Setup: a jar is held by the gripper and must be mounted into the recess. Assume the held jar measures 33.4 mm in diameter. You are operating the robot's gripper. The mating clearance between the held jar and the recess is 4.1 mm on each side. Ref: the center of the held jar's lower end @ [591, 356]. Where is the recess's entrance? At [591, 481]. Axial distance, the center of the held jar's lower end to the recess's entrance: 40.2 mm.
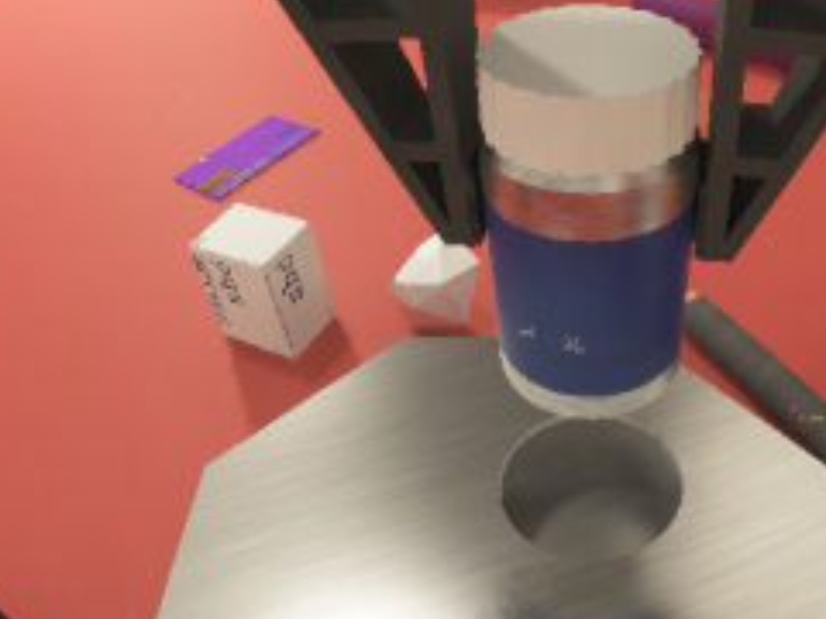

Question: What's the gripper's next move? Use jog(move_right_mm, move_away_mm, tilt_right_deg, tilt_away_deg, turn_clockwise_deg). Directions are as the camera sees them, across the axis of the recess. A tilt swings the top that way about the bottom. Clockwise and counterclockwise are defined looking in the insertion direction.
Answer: jog(0.0, -0.4, 0, 0, 0)
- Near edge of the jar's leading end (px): [591, 417]
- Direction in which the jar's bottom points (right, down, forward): [0.03, 0.68, 0.74]
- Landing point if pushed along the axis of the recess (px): [591, 480]
